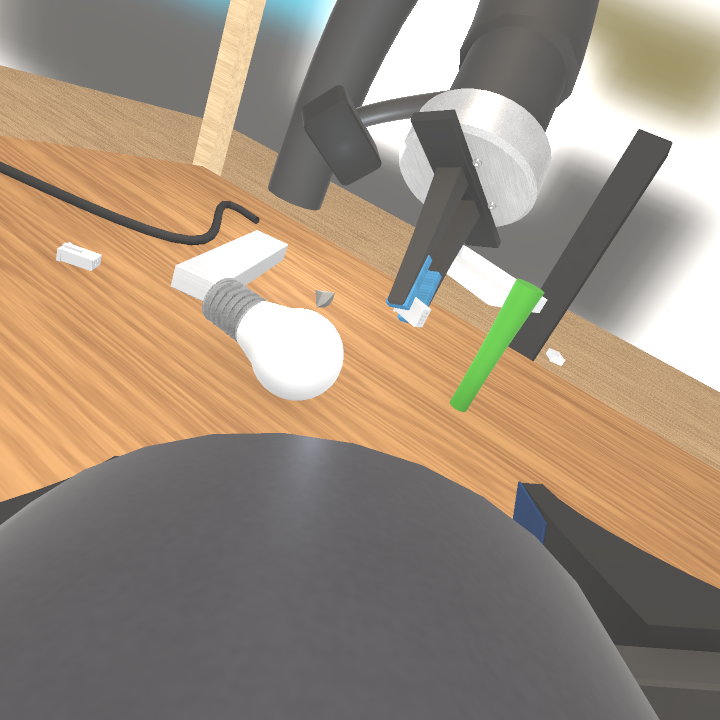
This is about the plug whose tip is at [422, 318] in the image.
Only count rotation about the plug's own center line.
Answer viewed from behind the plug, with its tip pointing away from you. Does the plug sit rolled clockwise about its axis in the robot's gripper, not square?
yes
